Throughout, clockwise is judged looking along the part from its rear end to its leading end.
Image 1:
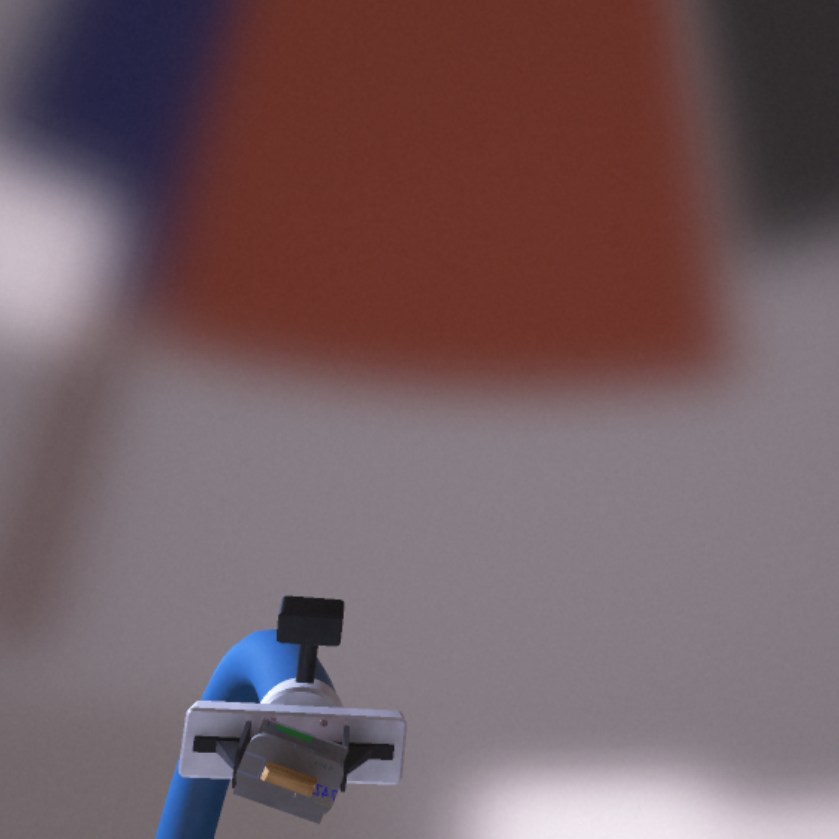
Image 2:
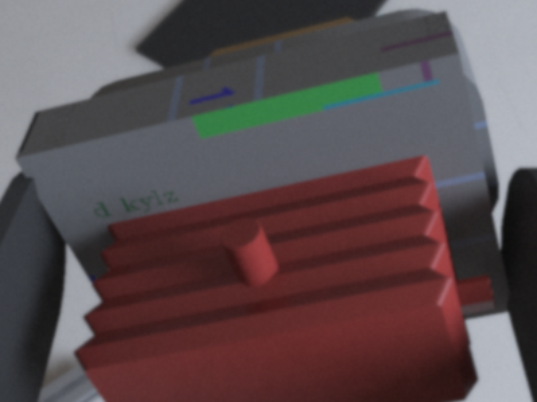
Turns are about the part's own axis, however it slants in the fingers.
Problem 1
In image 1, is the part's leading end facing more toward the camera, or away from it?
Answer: toward

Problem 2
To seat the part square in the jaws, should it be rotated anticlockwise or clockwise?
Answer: clockwise

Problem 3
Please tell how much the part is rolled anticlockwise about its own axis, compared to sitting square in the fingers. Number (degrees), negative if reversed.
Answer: 16
